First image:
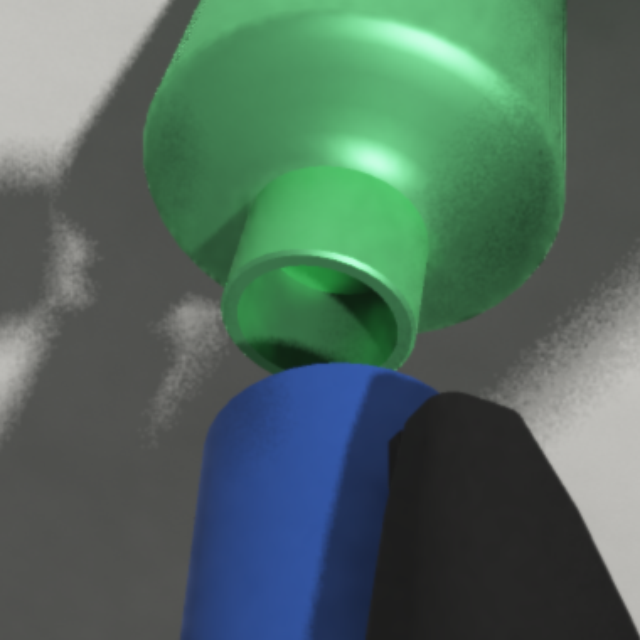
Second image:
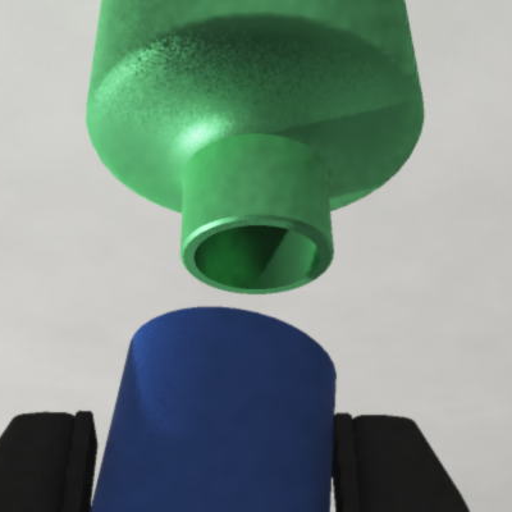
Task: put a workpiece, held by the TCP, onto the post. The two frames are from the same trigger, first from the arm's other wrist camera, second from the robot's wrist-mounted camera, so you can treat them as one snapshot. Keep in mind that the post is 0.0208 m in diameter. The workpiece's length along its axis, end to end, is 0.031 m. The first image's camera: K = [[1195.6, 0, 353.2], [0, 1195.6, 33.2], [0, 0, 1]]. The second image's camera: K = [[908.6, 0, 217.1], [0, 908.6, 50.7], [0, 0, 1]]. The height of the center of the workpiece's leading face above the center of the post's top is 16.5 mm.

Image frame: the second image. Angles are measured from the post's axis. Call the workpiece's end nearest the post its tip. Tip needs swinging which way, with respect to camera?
Toward the camera.
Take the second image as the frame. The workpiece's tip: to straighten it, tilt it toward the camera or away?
Toward, by 6°.
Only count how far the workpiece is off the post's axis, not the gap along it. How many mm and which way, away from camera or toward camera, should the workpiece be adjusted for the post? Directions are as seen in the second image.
4.0 mm away from the camera.
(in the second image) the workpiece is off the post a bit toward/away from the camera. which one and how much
toward, 4.0 mm
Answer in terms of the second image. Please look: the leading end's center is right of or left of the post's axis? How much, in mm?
Left, 3.3 mm
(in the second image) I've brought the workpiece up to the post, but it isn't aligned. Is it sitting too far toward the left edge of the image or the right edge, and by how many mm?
The left edge, 3.3 mm
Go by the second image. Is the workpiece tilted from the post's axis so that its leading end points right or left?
Right
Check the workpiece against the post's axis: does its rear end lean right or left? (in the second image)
Left
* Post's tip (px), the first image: (316, 324)
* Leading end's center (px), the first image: (339, 458)
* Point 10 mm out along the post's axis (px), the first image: (299, 402)
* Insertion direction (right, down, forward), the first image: [0.15, -0.55, 0.82]
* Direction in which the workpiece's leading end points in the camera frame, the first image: [-0.01, -0.51, 0.86]
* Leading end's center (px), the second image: (231, 365)
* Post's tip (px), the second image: (256, 258)
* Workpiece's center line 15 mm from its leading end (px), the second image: (213, 492)
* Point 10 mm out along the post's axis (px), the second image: (258, 328)
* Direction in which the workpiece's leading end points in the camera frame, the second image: [0.14, -0.65, 0.75]
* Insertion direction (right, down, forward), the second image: [0.01, -0.74, 0.68]
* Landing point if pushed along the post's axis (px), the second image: (231, 243)
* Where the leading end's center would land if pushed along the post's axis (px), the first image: (365, 322)
